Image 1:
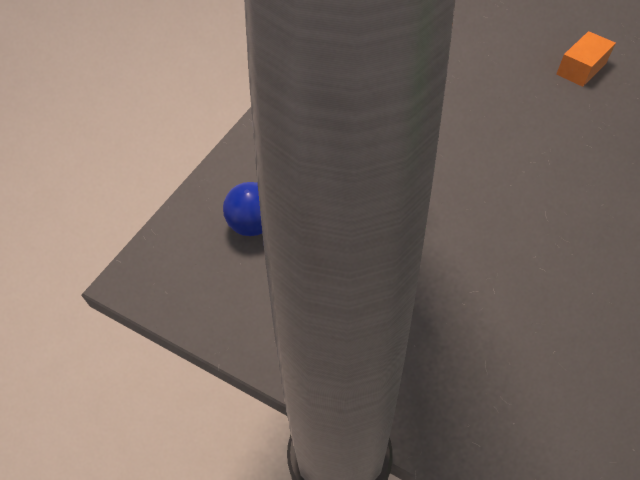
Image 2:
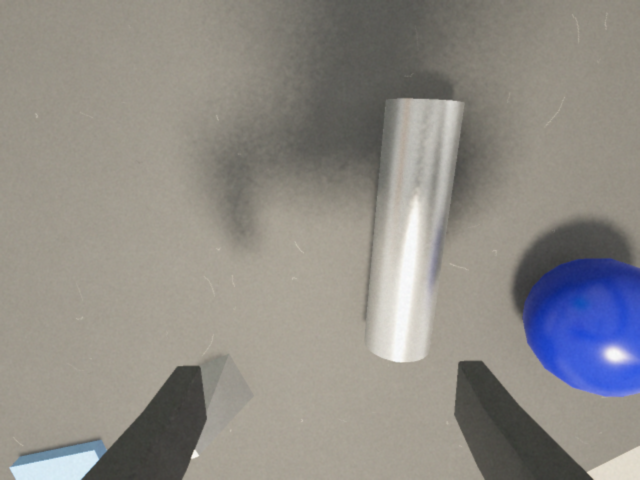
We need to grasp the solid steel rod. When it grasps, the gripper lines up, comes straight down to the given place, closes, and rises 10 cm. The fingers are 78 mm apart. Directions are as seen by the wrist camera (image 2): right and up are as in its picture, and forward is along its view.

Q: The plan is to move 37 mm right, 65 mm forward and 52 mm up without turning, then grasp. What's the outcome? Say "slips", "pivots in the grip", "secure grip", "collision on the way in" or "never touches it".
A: secure grip
